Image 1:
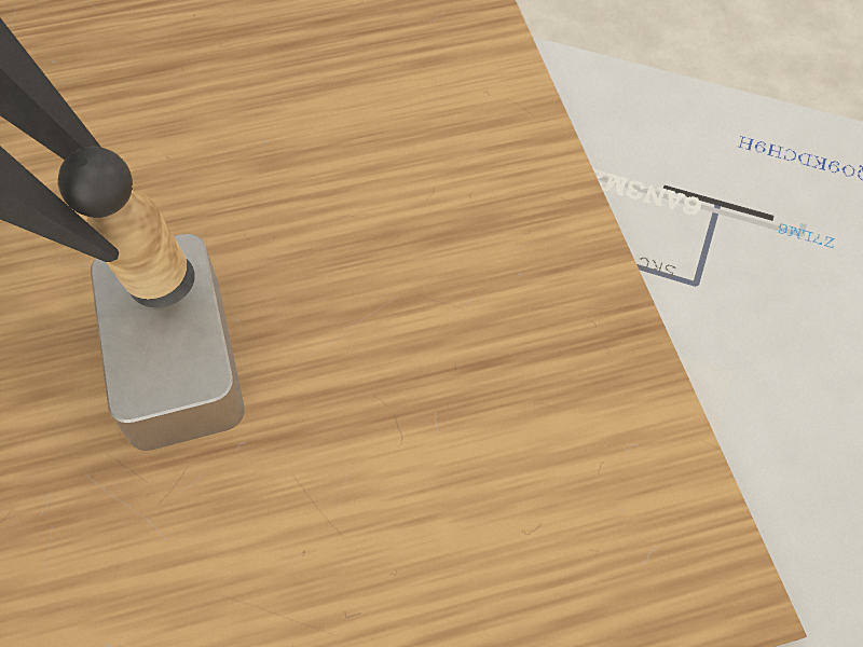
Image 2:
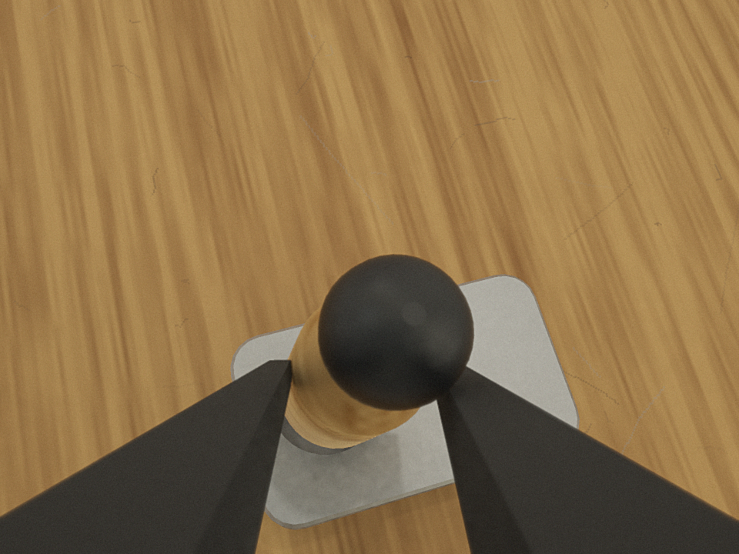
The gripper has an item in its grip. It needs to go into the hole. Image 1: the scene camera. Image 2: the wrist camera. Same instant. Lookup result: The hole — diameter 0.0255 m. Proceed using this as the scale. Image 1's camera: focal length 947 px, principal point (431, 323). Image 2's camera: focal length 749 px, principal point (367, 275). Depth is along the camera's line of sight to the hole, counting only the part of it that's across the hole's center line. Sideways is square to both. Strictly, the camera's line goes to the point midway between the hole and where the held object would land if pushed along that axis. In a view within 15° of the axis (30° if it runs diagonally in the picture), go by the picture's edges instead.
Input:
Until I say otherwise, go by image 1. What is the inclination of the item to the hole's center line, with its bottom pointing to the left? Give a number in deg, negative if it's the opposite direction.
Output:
-5
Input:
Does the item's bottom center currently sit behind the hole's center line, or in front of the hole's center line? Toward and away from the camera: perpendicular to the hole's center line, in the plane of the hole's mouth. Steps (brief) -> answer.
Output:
Bottom at (153, 269), hole at (161, 279)
Gap along the axis ≈ 9.8 mm
Pushed straight in, it lands at (160, 283)
Its miss has a component of 3.9 px toward the viewer
Scale that way ≈ 2.13 px/mm
Offset = 3.9 / 2.13 = 1.8 mm
Answer: In front
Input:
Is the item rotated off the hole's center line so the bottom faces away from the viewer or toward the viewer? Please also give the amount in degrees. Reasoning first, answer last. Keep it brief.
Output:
If it were straight, the item would be seen about 37° from end-on
It's seen about 33° from end-on
Its top leans 37 - 33 = 4° toward the viewer, so its bottom points away from the viewer
Answer: Away, 4 deg
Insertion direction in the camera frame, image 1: [0.00, 0.51, 0.86]
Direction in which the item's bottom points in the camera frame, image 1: [0.05, 0.42, 0.91]
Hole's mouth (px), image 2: (325, 397)
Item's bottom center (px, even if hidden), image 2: (336, 390)
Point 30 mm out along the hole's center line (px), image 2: (330, 370)
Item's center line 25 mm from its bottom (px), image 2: (355, 371)
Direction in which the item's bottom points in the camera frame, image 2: [-0.18, 0.28, 0.94]
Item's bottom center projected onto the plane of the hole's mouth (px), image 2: (334, 398)
